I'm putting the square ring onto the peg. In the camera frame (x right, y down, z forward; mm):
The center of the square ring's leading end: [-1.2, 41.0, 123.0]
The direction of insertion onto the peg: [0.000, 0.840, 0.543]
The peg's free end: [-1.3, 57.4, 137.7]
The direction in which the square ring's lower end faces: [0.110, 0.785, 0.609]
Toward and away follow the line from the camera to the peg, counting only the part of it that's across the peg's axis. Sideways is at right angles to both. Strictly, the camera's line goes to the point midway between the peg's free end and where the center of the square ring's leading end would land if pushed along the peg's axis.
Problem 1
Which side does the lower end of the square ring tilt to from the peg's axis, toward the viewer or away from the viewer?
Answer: away

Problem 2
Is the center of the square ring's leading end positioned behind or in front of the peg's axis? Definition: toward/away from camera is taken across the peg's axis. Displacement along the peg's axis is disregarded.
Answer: in front

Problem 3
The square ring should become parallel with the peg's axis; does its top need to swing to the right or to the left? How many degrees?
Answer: 6° right
